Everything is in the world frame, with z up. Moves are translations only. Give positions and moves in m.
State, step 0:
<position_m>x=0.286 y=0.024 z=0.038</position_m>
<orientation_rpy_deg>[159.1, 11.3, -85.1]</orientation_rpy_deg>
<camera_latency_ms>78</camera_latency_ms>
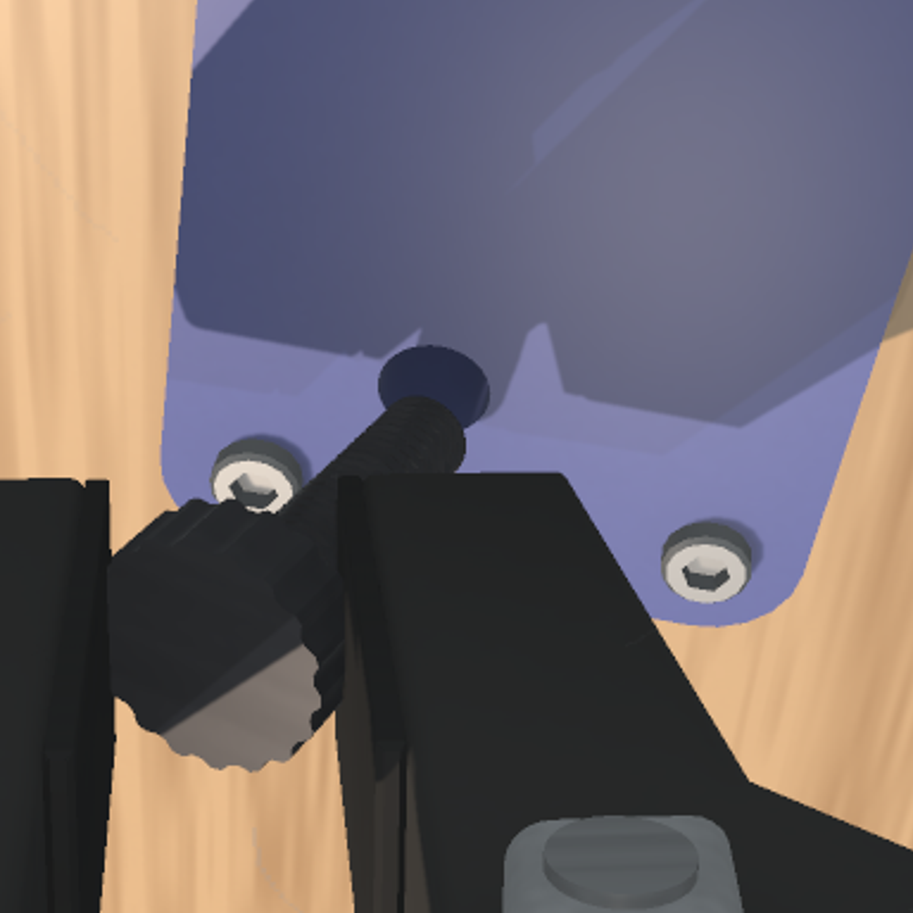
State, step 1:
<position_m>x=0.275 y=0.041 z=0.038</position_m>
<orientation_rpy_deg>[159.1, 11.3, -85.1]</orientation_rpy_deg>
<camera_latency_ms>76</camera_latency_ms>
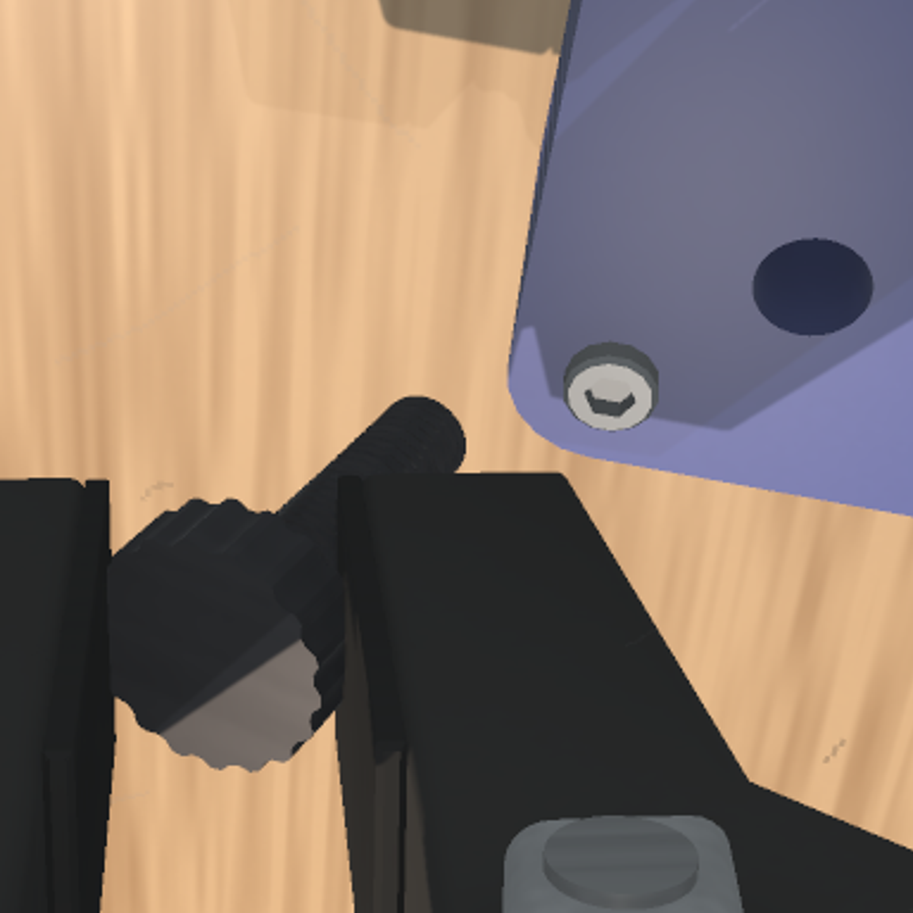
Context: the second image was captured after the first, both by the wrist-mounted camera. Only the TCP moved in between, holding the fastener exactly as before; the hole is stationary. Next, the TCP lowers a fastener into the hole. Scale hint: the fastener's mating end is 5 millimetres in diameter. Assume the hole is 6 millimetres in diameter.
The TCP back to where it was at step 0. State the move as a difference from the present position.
x=0.011 y=-0.017 z=0.000
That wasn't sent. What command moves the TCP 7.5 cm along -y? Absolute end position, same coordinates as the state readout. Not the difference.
x=0.275 y=-0.034 z=0.038
